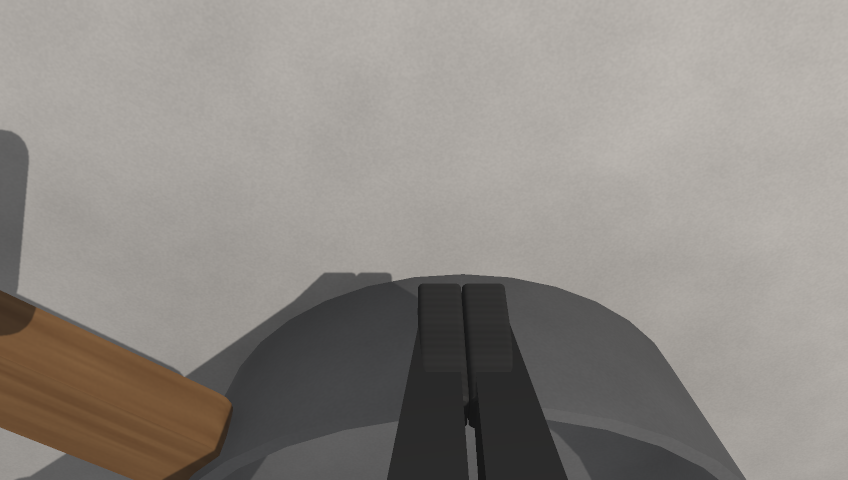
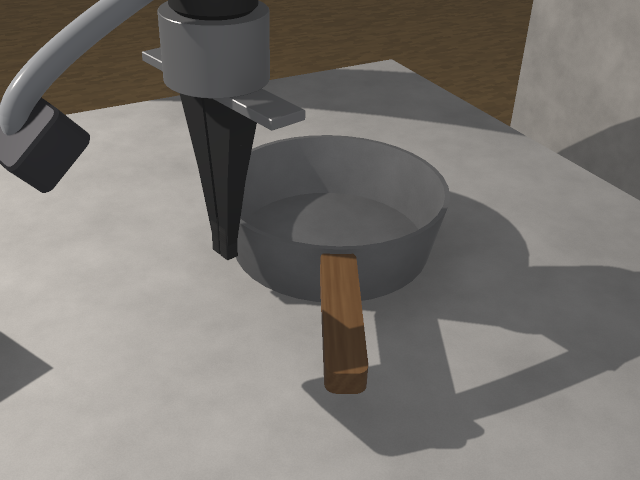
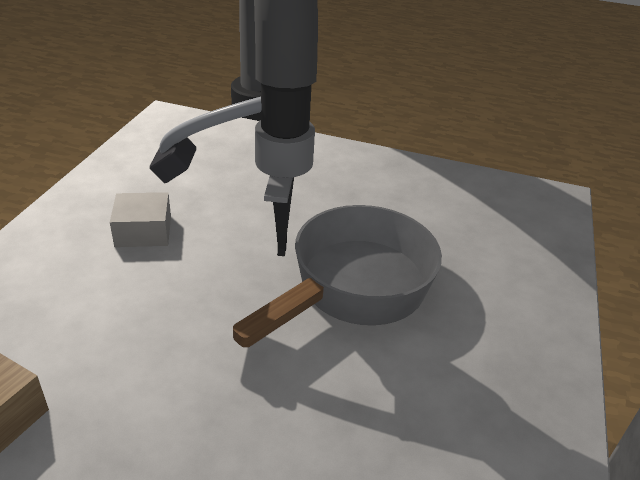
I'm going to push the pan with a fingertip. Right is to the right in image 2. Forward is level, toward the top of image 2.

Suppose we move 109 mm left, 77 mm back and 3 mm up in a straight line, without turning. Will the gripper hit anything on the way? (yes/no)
no
